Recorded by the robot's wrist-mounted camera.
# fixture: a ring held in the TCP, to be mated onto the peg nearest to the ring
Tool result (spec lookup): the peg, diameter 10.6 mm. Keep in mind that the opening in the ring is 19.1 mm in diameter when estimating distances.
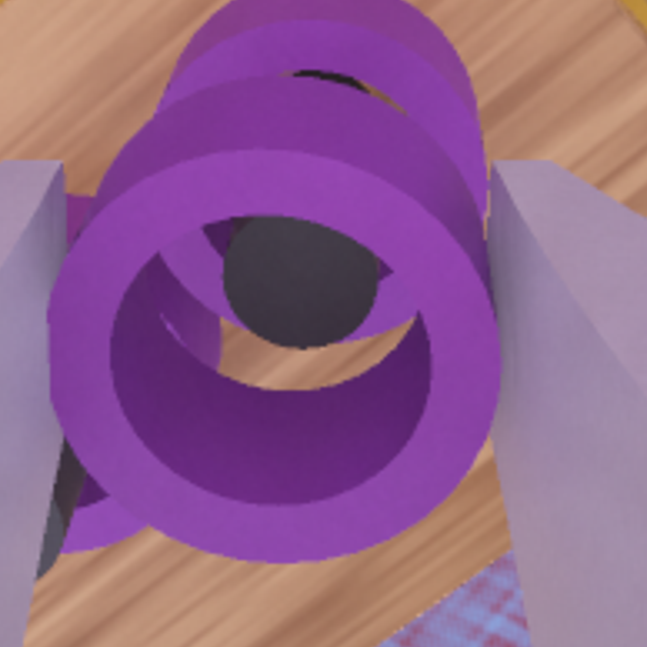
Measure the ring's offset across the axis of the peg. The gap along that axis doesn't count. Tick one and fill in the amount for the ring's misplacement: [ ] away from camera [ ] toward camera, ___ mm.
Toward camera, 1.0 mm

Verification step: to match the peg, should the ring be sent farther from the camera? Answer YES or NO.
YES

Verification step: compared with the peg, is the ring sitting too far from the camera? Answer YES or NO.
NO

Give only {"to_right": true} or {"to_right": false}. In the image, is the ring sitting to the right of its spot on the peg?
{"to_right": false}

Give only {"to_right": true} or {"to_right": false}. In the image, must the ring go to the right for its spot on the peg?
{"to_right": true}
